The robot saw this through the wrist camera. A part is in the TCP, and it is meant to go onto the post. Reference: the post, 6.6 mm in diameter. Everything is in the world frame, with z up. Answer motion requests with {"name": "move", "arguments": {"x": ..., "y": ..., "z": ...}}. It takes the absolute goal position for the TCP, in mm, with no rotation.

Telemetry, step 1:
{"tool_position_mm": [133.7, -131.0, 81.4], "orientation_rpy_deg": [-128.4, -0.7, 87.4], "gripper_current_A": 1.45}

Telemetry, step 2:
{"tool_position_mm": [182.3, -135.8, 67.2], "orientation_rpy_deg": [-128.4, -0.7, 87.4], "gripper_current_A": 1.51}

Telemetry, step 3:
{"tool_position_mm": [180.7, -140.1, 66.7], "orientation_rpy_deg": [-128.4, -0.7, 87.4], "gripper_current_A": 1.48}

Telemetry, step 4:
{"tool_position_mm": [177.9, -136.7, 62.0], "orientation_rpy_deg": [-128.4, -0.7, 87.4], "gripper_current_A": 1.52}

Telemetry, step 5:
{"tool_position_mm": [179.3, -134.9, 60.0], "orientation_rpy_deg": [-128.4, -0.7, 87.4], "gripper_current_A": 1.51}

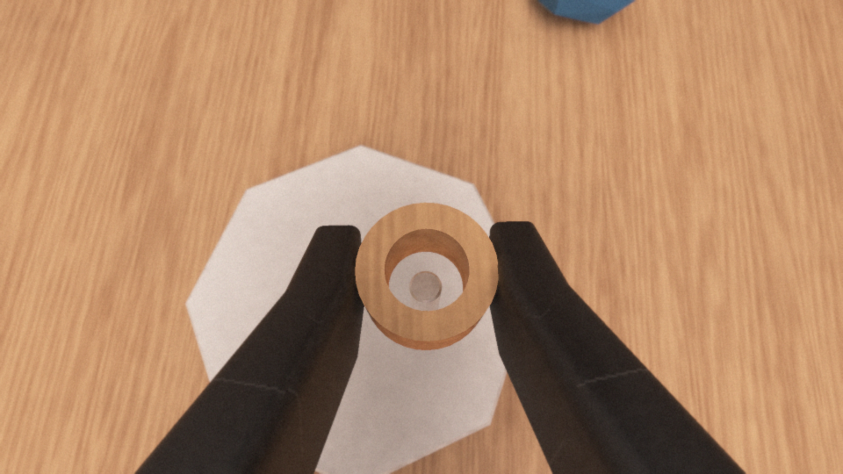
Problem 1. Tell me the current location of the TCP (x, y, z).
[179.3, -134.9, 60.0]
